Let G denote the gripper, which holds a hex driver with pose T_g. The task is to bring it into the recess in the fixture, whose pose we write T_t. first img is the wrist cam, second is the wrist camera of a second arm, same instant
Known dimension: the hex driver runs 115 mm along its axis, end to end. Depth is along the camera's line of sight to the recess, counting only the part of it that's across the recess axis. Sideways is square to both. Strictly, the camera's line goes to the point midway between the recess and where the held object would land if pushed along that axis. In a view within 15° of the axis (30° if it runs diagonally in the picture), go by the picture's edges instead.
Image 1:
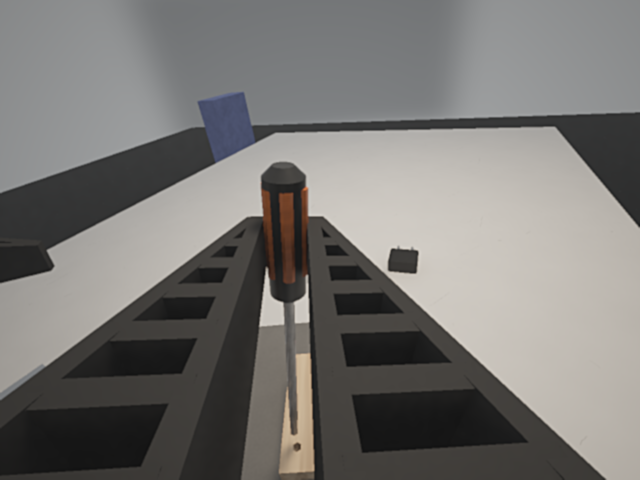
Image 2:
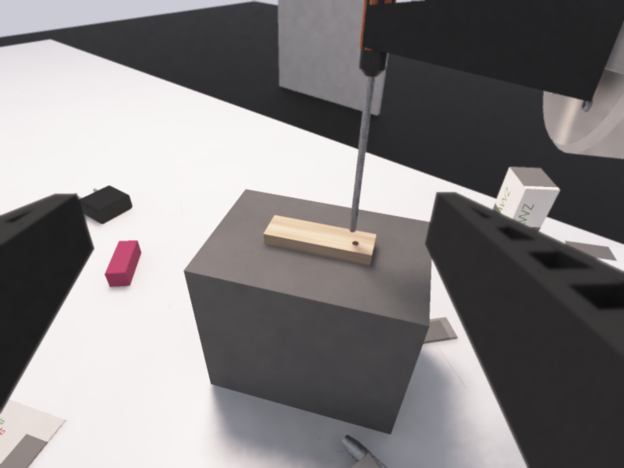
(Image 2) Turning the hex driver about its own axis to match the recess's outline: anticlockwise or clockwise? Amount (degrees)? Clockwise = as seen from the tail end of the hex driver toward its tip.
Unclear from this view: somewhere between 22° clockwise and 8° anticlockwise. I'd look again from closer, or from another side.
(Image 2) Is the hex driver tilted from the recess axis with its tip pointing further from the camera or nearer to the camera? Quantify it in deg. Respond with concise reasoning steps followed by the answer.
If it were straight, the hex driver would be seen about 52° from end-on
It's seen about 60° from end-on
Its tail end leans 60 - 52 = 8° further from the camera, so its tip points nearer to the camera
Answer: Nearer, 8°
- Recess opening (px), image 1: (297, 447)
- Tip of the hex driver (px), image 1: (294, 432)
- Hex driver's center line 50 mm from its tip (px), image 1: (290, 353)
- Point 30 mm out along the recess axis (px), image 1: (284, 408)
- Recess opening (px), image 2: (355, 243)
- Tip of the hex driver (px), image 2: (352, 231)
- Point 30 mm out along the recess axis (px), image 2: (362, 195)
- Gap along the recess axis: 7.7 mm
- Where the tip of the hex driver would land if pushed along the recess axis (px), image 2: (350, 242)
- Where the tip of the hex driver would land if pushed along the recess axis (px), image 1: (296, 441)
